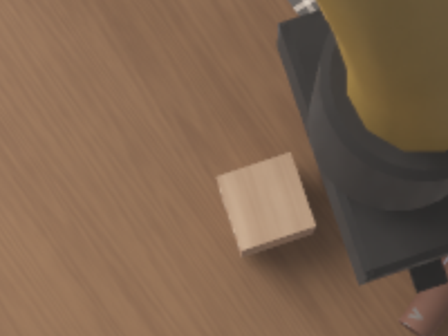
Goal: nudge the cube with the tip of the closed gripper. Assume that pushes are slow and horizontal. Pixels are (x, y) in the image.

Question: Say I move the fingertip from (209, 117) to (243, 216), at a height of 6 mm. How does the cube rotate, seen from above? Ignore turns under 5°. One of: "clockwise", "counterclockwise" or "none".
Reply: counterclockwise
